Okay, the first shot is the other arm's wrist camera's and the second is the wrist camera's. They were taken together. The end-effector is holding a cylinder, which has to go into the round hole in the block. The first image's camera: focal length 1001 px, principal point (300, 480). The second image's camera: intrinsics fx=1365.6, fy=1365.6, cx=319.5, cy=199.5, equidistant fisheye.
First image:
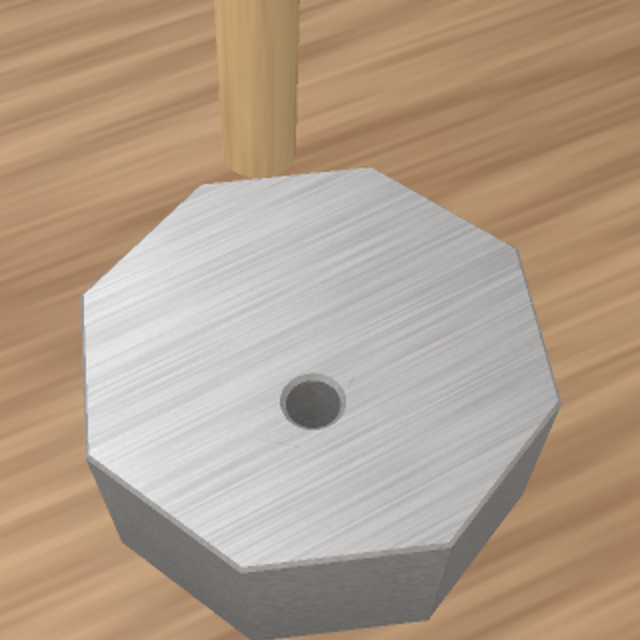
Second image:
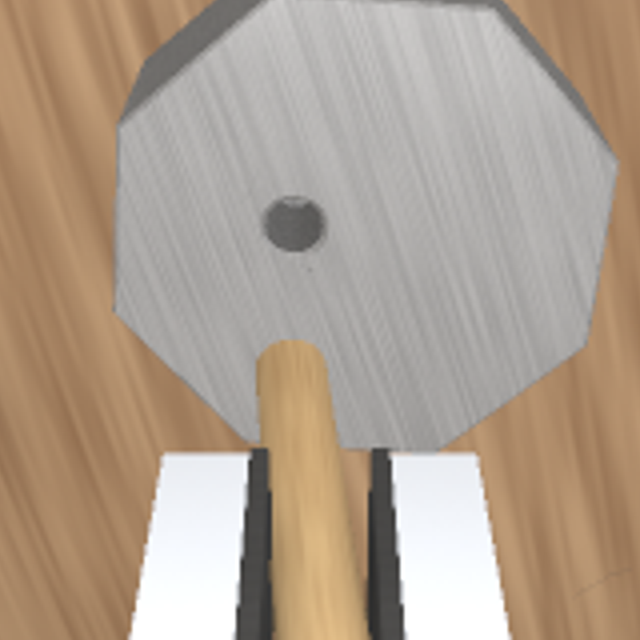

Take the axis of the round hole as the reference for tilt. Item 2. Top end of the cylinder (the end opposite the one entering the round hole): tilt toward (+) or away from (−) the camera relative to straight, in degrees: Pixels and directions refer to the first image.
-5.0°
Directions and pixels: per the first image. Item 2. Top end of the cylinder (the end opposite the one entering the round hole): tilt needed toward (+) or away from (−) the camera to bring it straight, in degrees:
5.0°
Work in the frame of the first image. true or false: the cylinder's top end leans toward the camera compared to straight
false
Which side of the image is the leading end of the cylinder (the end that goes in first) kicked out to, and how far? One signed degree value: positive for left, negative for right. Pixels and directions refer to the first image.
2.2°
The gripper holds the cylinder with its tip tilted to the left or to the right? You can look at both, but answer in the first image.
The tip is tilted to the left.
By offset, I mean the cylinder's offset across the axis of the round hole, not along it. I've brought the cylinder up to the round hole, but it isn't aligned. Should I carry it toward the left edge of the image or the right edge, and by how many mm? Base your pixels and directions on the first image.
The right edge, 5.9 mm
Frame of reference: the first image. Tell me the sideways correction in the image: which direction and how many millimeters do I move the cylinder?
Right, 5.9 mm
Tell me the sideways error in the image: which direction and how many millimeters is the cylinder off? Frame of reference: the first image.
Left, 5.9 mm
